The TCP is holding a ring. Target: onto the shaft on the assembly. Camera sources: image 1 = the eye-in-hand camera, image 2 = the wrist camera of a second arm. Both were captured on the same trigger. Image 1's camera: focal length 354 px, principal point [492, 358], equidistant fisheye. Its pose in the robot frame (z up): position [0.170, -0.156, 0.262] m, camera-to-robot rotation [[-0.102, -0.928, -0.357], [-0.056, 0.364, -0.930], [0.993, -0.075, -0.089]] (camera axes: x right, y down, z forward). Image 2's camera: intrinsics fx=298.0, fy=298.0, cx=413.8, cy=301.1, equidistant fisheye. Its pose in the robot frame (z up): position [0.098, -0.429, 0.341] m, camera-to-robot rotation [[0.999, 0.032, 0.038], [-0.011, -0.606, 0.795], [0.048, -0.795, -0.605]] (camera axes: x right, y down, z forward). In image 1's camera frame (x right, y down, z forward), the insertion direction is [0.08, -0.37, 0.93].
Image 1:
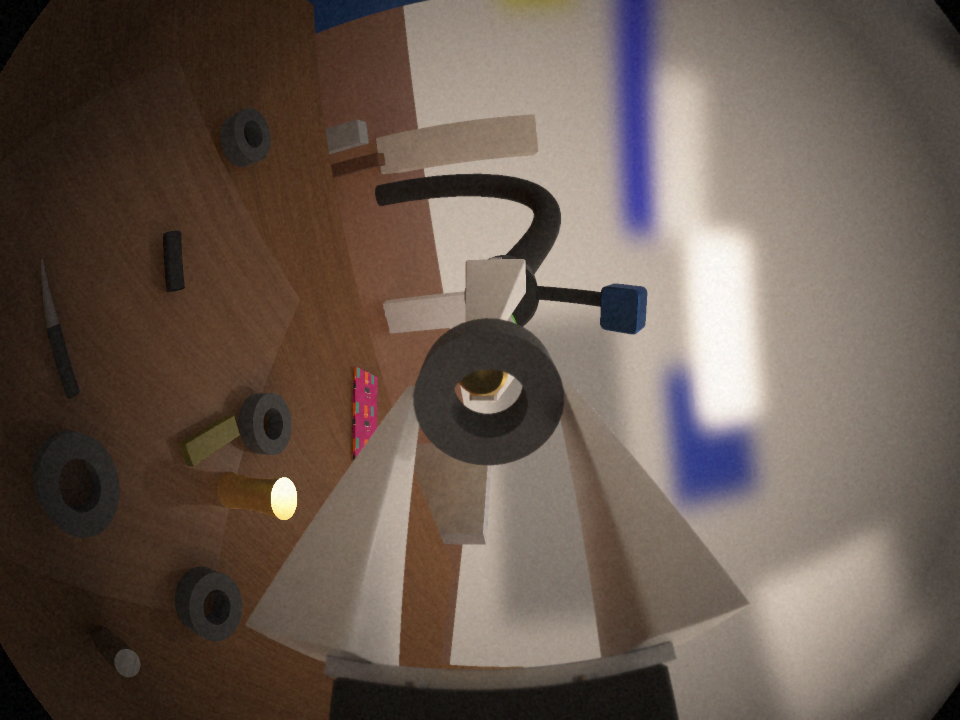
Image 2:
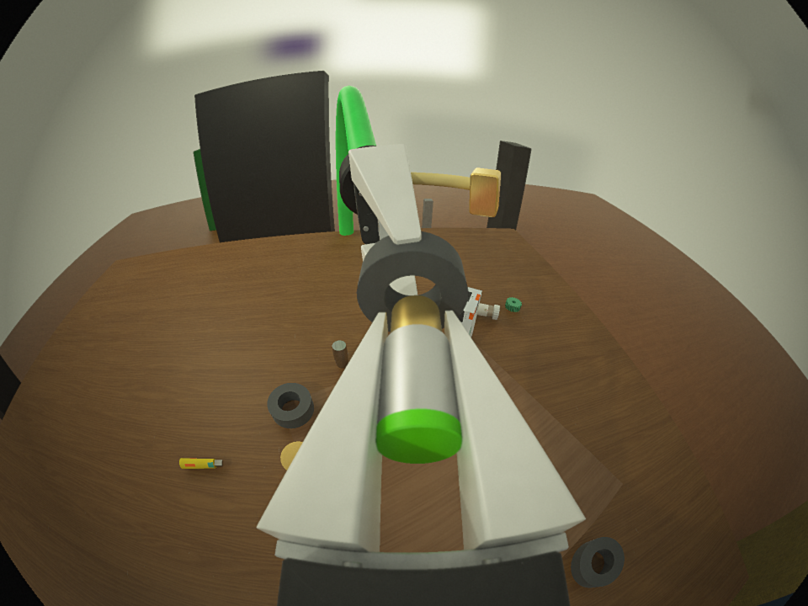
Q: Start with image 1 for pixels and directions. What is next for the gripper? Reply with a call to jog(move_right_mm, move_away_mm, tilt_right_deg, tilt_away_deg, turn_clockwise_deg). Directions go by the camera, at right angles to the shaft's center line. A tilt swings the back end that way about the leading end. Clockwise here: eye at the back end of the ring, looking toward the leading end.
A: jog(-4.3, -0.4, -6, 2, 0)
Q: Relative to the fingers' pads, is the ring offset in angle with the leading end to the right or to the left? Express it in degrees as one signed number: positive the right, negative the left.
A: 0
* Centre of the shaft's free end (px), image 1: [480, 374]
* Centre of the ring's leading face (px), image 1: [488, 383]
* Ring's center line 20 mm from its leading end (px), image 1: [489, 404]
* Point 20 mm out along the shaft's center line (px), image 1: [475, 393]
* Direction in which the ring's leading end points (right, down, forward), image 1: [-0.03, -0.36, 0.93]
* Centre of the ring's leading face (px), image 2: [412, 298]
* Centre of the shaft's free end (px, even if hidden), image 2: [415, 312]
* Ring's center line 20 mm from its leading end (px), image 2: [412, 276]
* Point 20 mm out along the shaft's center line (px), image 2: [415, 291]
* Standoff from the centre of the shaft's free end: 6.9 mm
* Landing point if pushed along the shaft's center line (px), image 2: [412, 306]
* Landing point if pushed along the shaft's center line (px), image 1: [489, 377]
